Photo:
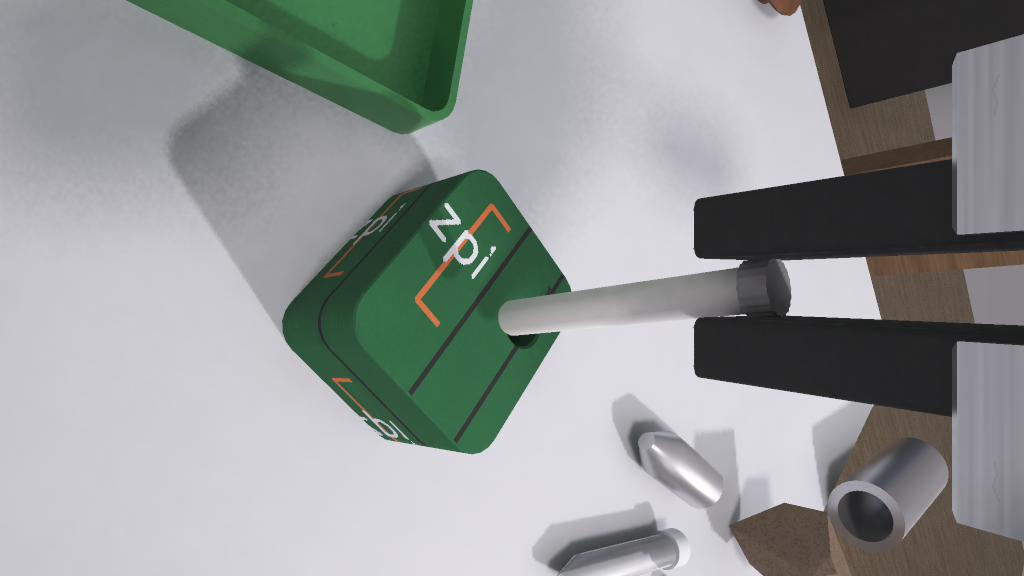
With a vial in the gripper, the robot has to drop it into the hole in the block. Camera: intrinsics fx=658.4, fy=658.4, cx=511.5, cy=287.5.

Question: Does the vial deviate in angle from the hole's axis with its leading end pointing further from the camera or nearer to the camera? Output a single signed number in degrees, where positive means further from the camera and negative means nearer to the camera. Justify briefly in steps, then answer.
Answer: Leading end at [509, 318]
50 mm back along its center line: [707, 294]
If it were straight, that would be at [703, 306]
The difference has a component of 5.6 px further from the camera
At about 2.92 px/mm, that's 5.6 / 2.92 = 1.9 mm
Its back end leans asin(1.9 / 50) = 2° that way, so its leading end points nearer to the camera
Answer: -2
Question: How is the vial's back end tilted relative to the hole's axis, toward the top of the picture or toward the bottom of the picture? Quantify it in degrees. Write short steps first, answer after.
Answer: Leading end at [509, 318]
50 mm back along its center line: [707, 294]
If it were straight, that would be at [703, 306]
The difference has a component of 11.8 px toward the top of the picture
At about 5.61 px/mm, that's 11.8 / 5.61 = 2.1 mm
Its back end leans asin(2.1 / 50) = 2° that way, so its leading end points toward the bottom of the picture
Answer: up, 2 degrees
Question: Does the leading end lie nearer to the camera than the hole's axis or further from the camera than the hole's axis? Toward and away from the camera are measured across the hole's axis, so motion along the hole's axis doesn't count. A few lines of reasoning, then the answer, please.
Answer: Leading end at [509, 318], hole at [523, 323]
Gap along the axis ≈ 11.4 mm
Pushed straight in, it lands at [477, 320]
Its miss has a component of 45.9 px nearer to the camera
Scale that way ≈ 2.91 px/mm
Offset = 45.9 / 2.91 = 15.8 mm
Answer: nearer
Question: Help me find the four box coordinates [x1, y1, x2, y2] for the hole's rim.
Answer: [507, 301, 539, 346]
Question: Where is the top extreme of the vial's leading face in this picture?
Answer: [508, 302]
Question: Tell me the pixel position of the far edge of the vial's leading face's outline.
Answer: [520, 317]
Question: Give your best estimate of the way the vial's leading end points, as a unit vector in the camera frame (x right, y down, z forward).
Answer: [-0.71, 0.12, 0.69]
